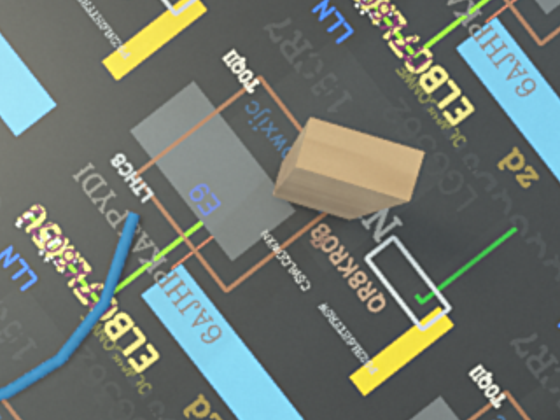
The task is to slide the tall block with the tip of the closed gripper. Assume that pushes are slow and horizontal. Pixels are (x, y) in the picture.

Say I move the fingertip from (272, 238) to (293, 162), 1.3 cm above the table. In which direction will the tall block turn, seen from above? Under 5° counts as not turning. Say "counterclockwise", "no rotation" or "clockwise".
clockwise
